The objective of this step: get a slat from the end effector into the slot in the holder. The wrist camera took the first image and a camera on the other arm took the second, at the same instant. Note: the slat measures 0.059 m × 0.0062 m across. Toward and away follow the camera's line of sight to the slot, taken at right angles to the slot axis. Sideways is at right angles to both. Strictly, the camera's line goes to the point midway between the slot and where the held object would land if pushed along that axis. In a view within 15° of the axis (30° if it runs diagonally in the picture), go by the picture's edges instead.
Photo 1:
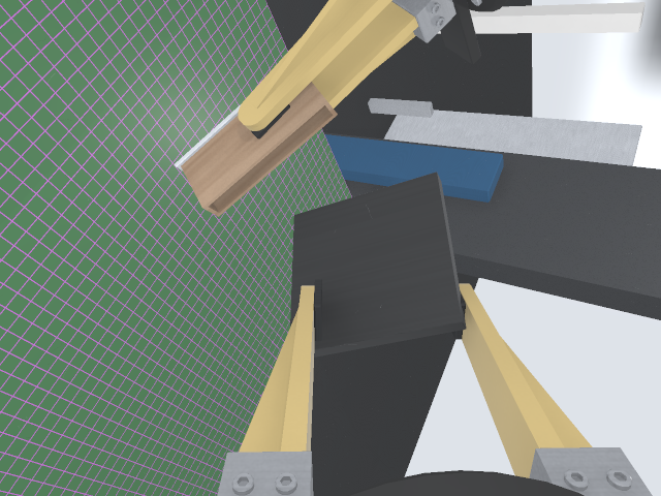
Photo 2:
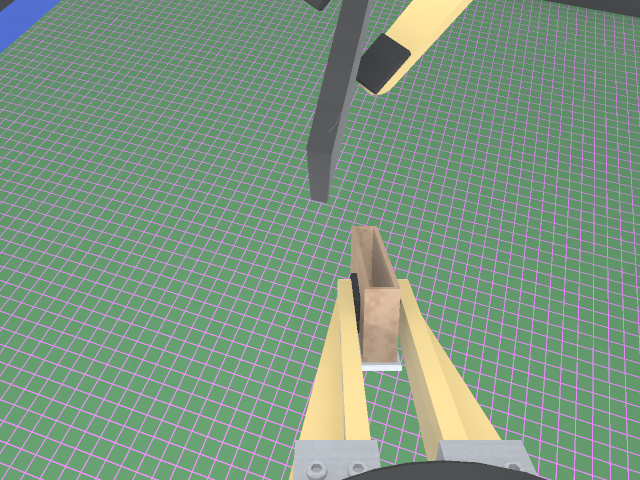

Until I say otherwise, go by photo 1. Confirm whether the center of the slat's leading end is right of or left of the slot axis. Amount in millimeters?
Right, 22 mm
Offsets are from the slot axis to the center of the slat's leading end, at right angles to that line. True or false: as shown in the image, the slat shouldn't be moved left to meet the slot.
False
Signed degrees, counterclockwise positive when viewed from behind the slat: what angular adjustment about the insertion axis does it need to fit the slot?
+3
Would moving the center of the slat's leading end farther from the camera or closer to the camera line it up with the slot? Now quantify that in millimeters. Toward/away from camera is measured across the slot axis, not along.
Closer, 16 mm
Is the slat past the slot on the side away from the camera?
Yes
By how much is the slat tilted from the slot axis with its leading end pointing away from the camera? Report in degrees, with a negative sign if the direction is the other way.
+11
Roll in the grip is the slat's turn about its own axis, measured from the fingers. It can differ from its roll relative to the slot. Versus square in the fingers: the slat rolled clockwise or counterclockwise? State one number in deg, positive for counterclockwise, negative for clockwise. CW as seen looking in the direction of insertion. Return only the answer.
+25
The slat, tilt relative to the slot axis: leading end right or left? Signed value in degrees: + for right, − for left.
+26
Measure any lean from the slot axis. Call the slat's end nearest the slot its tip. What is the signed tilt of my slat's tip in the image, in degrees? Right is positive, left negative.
26°
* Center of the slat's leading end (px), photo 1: (364, 198)
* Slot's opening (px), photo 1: (269, 161)
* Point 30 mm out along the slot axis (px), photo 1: (305, 215)
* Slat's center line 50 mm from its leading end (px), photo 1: (371, 316)
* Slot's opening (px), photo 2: (371, 252)
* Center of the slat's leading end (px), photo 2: (318, 181)
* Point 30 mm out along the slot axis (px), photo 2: (374, 167)
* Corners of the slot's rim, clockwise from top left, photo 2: (355, 227), (373, 227), (394, 286), (369, 286)
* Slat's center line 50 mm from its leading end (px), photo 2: (356, 27)
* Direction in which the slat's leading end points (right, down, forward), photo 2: [-0.23, 0.97, -0.12]
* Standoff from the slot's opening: 29 mm
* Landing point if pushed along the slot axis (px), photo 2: (318, 273)
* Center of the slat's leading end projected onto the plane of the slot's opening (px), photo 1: (328, 150)
